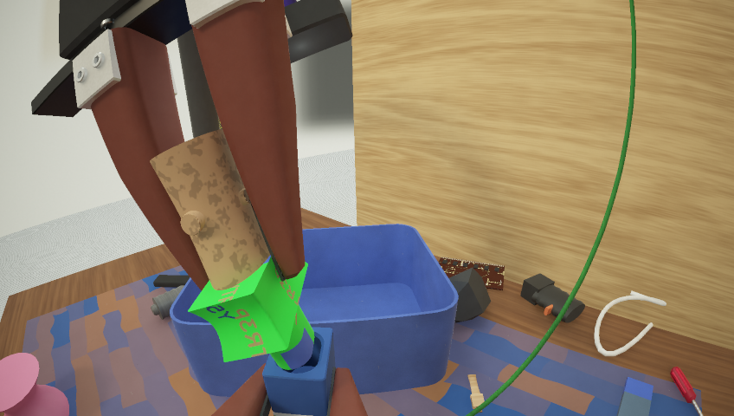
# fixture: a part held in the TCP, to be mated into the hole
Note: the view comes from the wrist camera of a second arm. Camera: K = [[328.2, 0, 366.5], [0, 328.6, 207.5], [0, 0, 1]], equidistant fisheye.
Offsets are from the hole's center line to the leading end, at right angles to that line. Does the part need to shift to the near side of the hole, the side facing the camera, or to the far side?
far
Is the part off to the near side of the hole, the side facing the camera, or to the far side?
near
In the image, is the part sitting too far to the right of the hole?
No
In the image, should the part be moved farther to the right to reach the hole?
Yes
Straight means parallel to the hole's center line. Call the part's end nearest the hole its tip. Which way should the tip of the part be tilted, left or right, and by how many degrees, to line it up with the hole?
Left, 20 degrees
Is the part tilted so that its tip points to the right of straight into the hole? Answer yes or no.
yes
